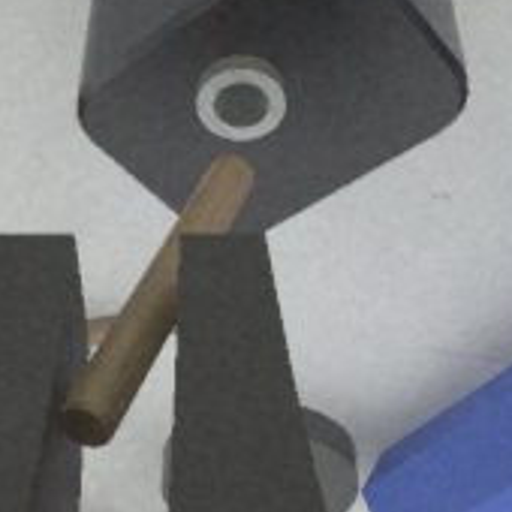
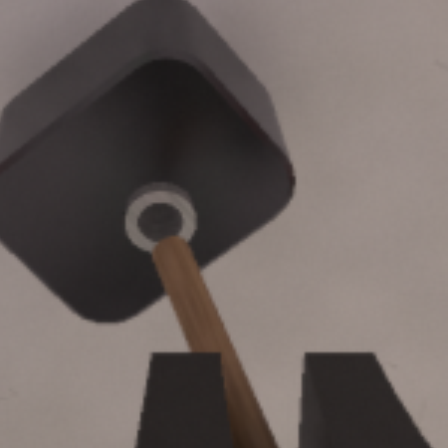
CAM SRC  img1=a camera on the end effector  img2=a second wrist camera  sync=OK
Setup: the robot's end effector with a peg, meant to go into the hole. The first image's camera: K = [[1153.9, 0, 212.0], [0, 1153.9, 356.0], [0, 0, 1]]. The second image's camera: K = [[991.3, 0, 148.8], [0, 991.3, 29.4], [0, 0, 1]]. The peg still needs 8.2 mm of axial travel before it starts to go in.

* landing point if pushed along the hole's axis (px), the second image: [166, 211]
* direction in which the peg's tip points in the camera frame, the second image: [-0.28, -0.53, 0.80]
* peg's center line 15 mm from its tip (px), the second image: [212, 350]
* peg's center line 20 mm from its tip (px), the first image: [168, 283]
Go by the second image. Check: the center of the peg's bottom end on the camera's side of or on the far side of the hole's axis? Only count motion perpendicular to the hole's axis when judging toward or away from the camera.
camera's side
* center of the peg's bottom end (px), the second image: [168, 247]
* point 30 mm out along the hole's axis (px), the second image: [168, 388]
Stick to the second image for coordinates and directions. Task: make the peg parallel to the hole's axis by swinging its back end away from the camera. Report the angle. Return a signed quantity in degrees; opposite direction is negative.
-14
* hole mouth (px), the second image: [160, 222]
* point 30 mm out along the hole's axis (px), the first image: [241, 335]
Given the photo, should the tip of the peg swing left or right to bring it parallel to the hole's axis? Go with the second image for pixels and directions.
right
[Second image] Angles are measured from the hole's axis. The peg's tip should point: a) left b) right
b
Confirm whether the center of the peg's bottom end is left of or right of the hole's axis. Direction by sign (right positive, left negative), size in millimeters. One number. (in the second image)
0.8
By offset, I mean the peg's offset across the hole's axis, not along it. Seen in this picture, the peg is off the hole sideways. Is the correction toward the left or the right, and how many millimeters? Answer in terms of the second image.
Toward the left, 0.8 mm
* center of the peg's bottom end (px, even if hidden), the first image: [233, 173]
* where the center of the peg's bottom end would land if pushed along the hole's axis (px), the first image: [233, 118]
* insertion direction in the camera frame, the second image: [-0.01, -0.35, 0.94]
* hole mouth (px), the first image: [241, 105]
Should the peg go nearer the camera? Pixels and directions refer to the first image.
Yes
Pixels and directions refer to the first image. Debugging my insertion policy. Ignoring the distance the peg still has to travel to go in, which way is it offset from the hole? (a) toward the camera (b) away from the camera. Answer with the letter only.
b
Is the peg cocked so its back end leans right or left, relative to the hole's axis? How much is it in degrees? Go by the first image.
15 deg left
